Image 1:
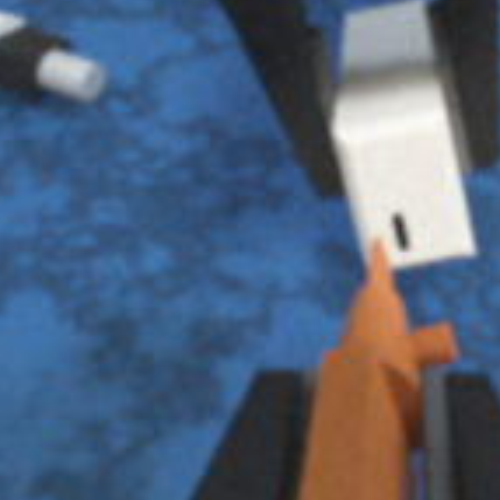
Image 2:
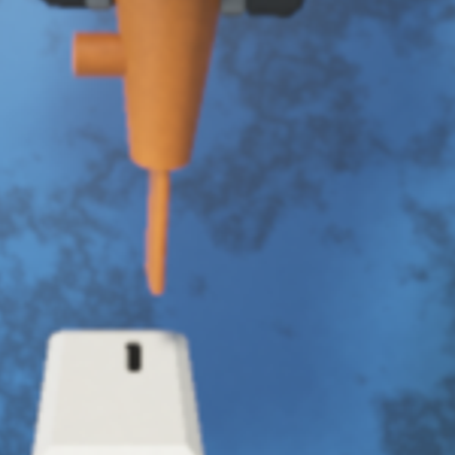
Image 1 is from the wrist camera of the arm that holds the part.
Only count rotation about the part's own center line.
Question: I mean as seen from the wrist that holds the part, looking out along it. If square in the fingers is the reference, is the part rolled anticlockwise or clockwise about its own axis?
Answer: Anticlockwise
